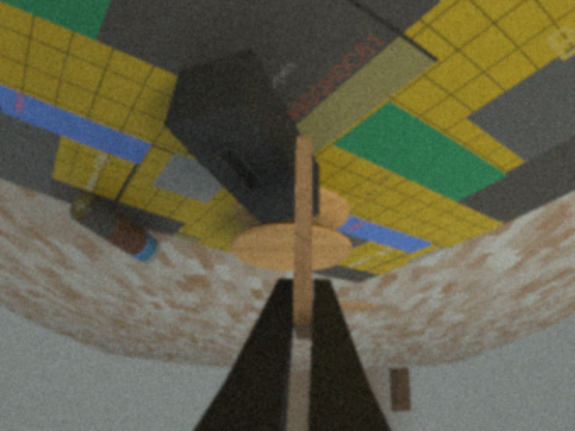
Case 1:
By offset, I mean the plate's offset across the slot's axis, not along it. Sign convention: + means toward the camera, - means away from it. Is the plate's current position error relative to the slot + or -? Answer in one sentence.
The error is +.
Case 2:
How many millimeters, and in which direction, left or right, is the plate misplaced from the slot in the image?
19.9 mm, right
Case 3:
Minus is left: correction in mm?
-19.9 mm
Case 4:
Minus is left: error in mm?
19.9 mm
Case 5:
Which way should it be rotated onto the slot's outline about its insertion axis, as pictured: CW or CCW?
CCW
